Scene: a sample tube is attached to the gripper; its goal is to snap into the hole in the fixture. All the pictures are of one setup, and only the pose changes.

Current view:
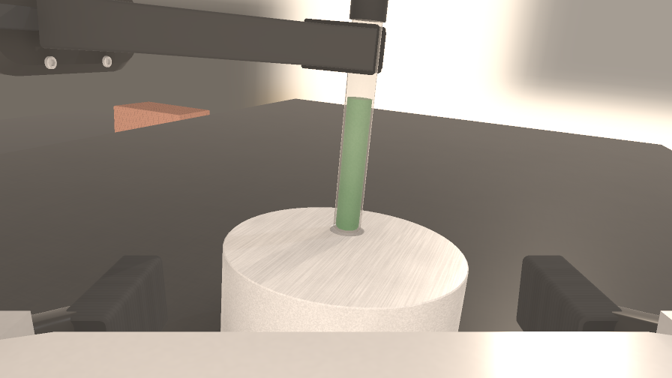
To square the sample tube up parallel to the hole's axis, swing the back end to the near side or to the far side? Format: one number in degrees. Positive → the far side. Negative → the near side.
0
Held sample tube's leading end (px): (346, 228)
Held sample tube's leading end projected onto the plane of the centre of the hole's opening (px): (346, 229)

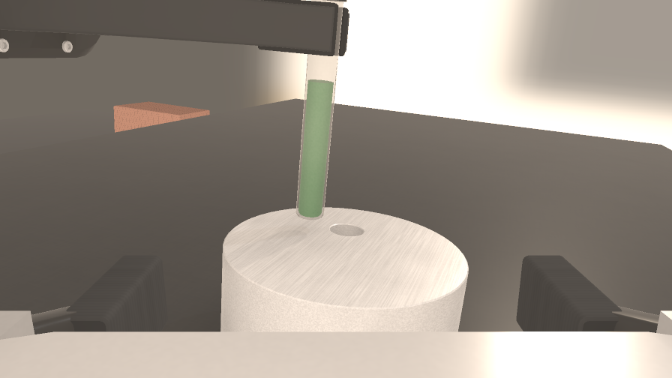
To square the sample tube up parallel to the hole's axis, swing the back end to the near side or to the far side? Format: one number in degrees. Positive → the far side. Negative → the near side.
2
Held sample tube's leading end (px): (309, 215)
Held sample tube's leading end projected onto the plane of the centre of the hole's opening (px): (308, 228)

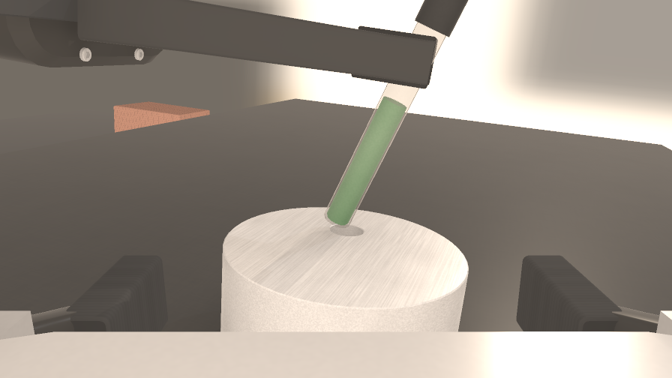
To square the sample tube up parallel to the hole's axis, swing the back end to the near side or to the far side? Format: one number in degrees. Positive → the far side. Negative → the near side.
5
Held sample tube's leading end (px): (336, 220)
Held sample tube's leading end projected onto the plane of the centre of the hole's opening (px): (335, 230)

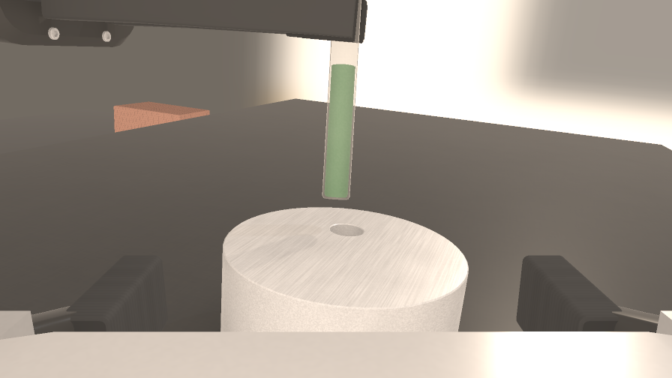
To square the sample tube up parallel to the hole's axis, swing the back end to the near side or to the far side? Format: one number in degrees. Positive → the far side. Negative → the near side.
-13
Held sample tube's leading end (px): (335, 198)
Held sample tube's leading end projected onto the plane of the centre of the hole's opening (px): (333, 227)

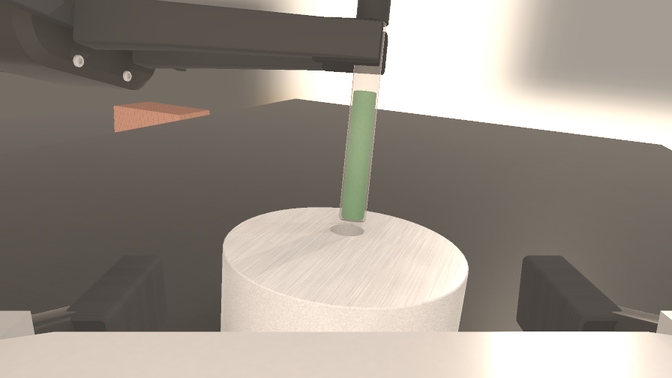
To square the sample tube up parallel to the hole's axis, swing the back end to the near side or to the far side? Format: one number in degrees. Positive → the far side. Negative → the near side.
-13
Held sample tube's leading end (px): (352, 220)
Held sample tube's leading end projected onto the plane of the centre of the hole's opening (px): (351, 226)

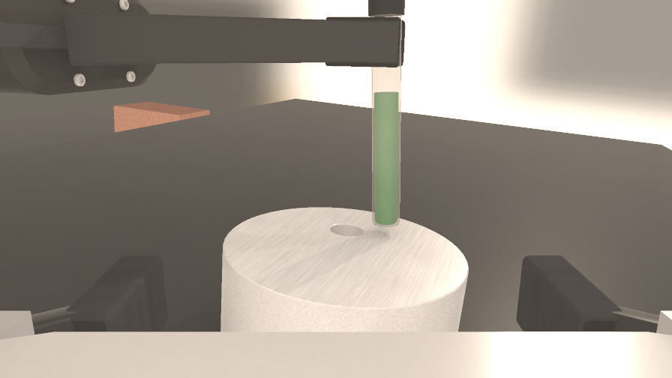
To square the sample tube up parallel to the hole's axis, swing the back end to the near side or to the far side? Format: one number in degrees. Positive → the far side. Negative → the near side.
-1
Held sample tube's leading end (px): (386, 223)
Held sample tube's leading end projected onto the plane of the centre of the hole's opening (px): (385, 231)
